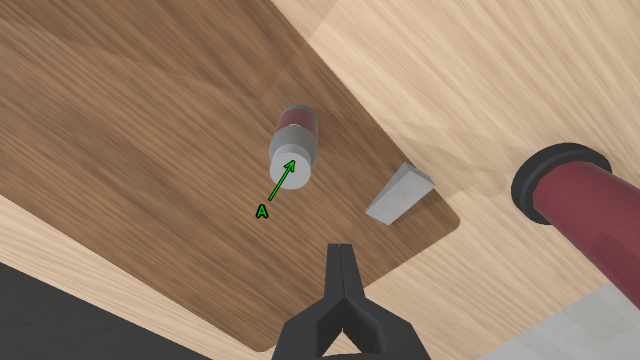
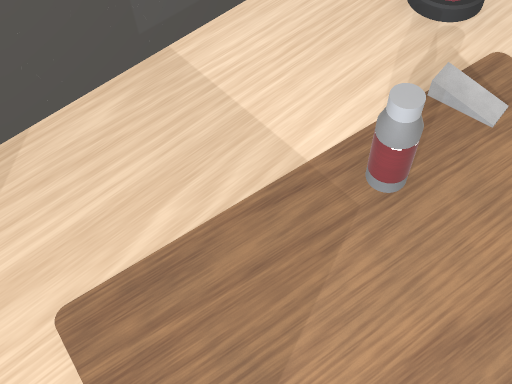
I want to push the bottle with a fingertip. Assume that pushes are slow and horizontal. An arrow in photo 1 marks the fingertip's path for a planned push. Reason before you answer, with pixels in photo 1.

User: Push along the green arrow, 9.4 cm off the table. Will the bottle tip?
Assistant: Center of mass: [295, 141]
Path: [269, 199] to [293, 162]
The push is 9.4 cm up, and the edge of the base is 1.9 cm past the center of mass.
Tipping takes table friction over about 0.2, and most tables have more.
Answer: Yes
